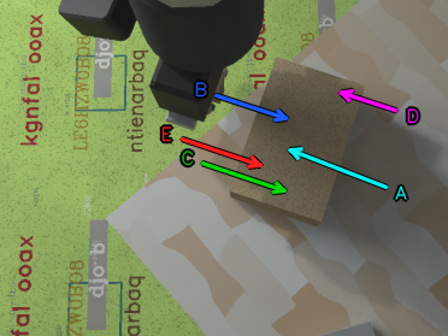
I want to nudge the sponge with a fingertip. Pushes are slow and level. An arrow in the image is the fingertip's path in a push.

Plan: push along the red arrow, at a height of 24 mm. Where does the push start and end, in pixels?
From (182, 139) to (259, 165)

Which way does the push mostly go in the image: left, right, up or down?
right

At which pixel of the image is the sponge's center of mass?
(296, 142)

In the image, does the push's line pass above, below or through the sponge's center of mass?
Below it

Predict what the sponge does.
It slides, and turns counterclockwise by about 10° (seen from above).
